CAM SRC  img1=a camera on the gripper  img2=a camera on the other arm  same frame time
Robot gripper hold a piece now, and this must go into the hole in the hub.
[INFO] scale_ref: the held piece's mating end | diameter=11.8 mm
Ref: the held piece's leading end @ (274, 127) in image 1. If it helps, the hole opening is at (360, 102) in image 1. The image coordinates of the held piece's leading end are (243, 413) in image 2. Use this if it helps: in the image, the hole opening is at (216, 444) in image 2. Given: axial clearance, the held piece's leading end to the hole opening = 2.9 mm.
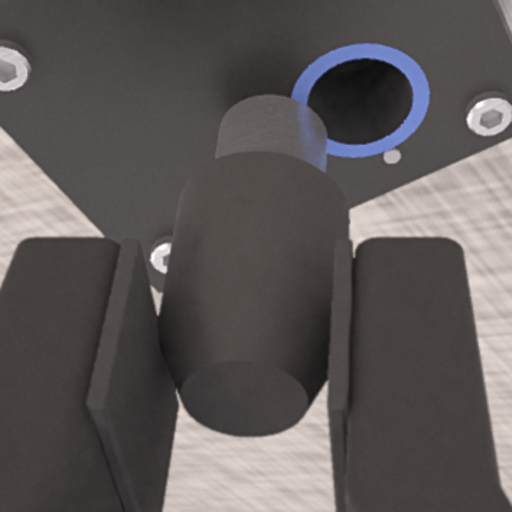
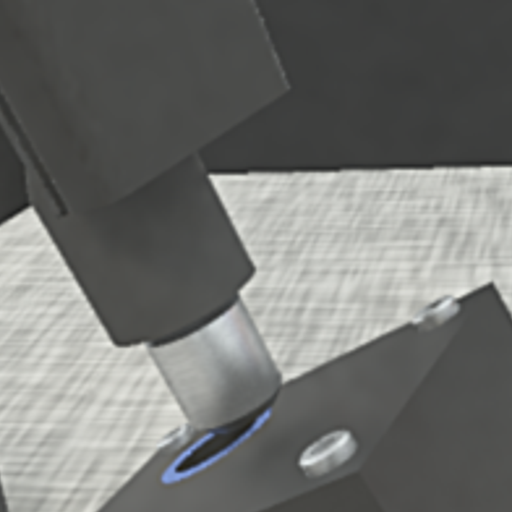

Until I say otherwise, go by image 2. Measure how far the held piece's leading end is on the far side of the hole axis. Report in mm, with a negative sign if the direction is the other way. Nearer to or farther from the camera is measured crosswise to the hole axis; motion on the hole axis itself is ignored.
-8.8

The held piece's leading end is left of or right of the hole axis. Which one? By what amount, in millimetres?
right, 4.6 mm

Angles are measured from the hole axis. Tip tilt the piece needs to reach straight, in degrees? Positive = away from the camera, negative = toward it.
-8°

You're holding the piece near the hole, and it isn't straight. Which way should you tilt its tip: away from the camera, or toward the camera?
toward

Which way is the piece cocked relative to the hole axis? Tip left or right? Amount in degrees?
left, 5°

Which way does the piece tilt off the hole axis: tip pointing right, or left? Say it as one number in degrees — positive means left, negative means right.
5
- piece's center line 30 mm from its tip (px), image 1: (251, 336)
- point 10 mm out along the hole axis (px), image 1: (373, 160)
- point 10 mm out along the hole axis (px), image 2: (169, 374)
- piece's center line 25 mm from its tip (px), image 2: (132, 211)
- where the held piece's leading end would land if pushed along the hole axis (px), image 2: (257, 434)
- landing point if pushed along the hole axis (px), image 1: (272, 111)

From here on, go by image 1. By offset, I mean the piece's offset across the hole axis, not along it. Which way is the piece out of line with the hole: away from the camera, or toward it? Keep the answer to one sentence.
It is out of line toward the camera.

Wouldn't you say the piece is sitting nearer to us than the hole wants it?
Yes
